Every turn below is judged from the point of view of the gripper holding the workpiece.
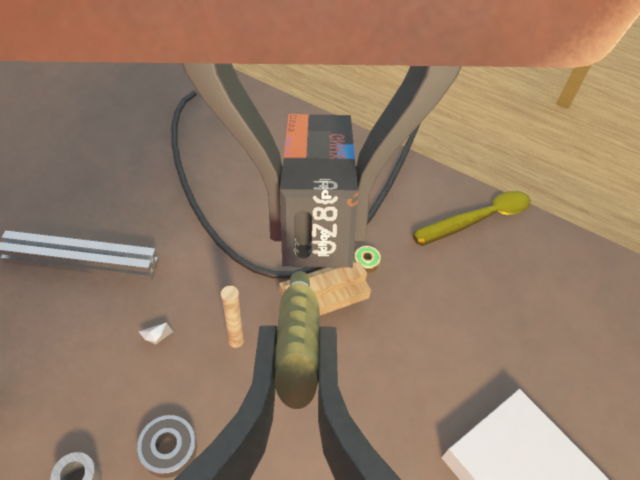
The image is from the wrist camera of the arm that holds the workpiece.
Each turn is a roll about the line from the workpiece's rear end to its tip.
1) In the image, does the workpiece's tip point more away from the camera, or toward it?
Away
